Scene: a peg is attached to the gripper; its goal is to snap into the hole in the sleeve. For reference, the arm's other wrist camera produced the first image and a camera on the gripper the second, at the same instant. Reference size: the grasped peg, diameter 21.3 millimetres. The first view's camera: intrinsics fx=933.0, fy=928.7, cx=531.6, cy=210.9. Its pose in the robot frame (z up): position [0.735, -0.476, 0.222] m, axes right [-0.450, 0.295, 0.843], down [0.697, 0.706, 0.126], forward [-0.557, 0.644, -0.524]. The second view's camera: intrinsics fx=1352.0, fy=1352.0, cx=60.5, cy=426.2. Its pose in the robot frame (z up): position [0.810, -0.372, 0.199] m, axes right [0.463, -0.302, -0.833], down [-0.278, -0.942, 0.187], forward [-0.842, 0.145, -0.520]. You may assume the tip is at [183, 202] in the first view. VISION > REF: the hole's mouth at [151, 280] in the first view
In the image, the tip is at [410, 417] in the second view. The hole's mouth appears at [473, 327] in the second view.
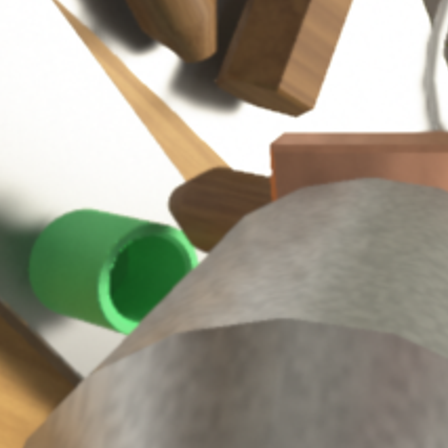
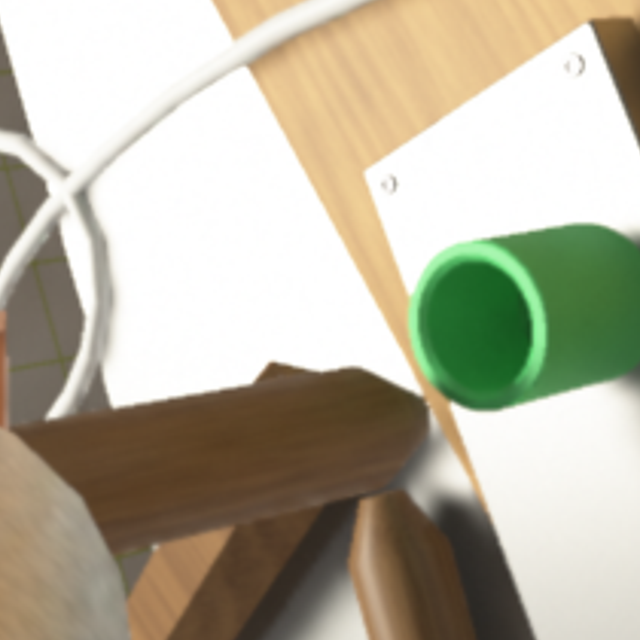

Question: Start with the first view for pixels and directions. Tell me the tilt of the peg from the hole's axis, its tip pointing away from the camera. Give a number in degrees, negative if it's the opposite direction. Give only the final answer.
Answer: -1

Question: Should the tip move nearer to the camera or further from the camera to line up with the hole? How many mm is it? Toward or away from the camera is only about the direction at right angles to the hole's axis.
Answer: 1.8 mm nearer
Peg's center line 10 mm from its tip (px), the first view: [210, 208]
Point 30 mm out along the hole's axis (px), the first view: [235, 302]
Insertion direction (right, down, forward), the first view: [-0.84, -0.13, 0.52]
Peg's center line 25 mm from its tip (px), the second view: [302, 440]
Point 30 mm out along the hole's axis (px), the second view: [337, 357]
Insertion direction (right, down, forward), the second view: [0.83, -0.19, 0.52]
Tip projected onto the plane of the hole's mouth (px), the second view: [417, 415]
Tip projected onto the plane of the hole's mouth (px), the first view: [179, 201]

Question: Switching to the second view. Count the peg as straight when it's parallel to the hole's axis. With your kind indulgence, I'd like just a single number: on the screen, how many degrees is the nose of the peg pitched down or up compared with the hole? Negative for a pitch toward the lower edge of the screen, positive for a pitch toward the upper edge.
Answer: -2°
